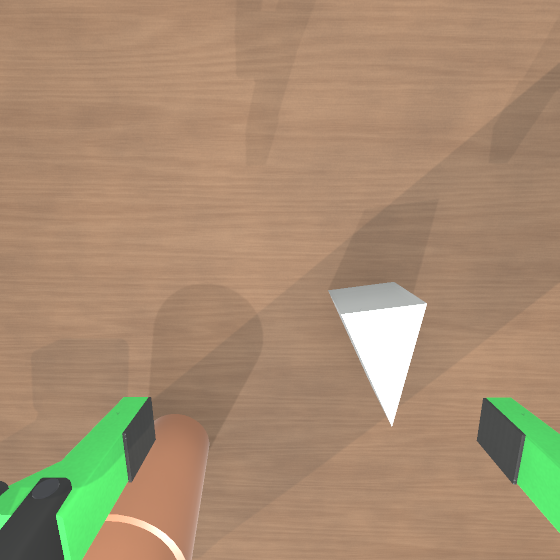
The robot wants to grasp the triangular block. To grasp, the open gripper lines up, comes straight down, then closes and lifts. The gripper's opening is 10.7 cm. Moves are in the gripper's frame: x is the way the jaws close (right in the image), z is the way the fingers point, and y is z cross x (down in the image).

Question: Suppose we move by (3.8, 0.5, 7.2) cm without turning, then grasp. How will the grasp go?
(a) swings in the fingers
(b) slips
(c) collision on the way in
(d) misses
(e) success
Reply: e
